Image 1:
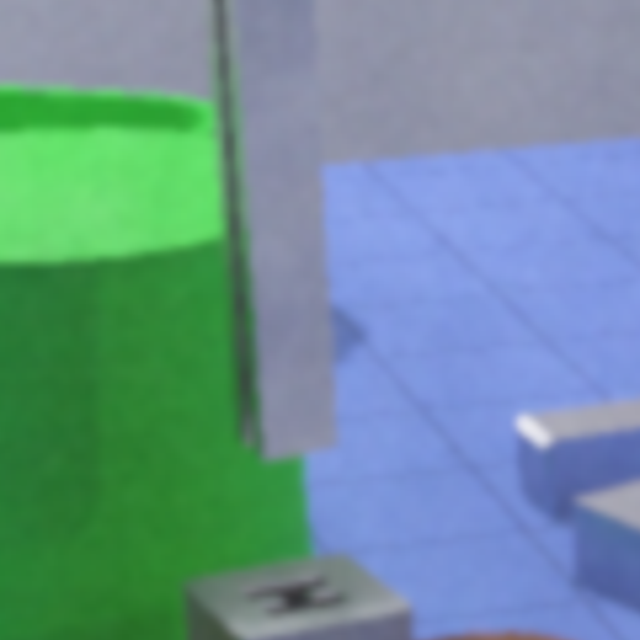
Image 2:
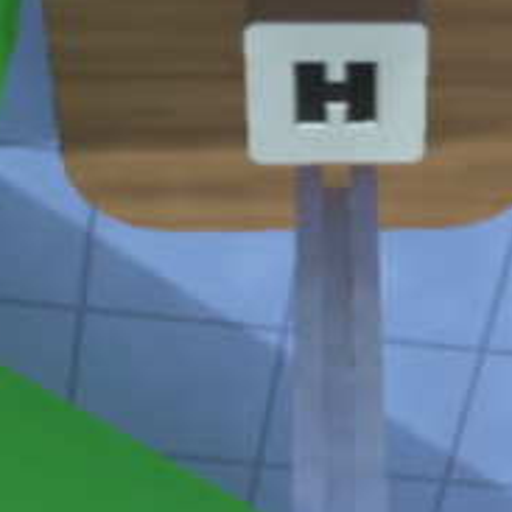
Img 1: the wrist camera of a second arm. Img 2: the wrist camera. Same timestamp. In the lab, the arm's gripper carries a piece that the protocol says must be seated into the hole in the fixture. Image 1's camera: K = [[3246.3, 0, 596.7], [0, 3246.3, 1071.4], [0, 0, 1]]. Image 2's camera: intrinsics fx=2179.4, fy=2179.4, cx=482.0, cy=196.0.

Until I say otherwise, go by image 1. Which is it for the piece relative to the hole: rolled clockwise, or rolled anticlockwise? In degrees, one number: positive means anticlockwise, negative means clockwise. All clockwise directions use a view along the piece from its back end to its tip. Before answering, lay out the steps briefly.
Across its tip, its midline runs from (249, 449) to (323, 437)
Matched to the hole, that would run from (249, 449) to (323, 437)
So it's rolled about 0°
So: 0
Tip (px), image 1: (286, 443)
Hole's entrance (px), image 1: (296, 594)
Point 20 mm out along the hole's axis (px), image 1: (283, 395)
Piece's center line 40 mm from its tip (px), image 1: (259, 9)
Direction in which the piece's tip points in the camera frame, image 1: [0.01, 0.87, 0.49]
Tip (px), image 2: (336, 195)
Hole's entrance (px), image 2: (336, 95)
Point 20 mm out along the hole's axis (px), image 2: (338, 229)
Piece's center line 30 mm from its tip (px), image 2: (339, 430)
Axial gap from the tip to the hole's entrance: 15.3 mm
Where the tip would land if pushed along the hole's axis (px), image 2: (335, 94)
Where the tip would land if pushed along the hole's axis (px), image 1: (296, 594)
